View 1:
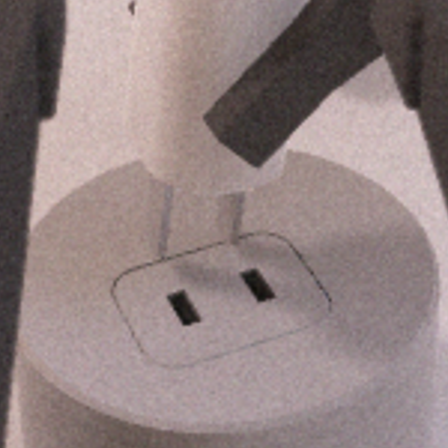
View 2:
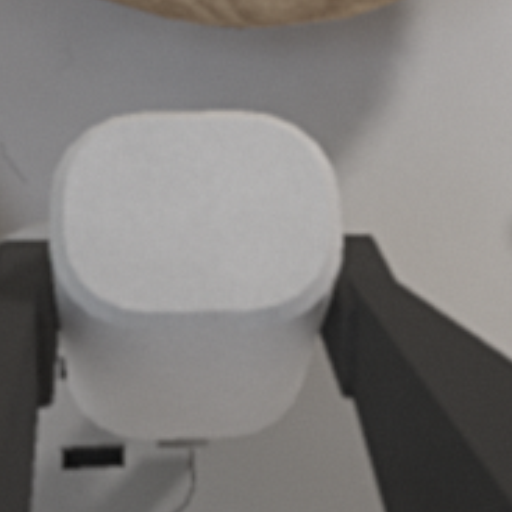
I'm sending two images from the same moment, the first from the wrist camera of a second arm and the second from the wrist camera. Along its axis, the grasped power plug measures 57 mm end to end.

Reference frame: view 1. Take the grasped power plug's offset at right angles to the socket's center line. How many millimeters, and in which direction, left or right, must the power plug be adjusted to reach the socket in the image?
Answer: 4.4 mm, right
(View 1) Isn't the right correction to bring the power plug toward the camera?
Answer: Yes
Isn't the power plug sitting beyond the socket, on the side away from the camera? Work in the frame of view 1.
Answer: Yes
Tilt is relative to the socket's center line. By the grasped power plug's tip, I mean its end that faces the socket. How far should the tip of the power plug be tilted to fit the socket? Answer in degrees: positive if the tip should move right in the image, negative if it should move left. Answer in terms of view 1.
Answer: +8°
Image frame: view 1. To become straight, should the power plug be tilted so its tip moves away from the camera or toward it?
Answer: It should be tilted so its tip moves away from the camera.
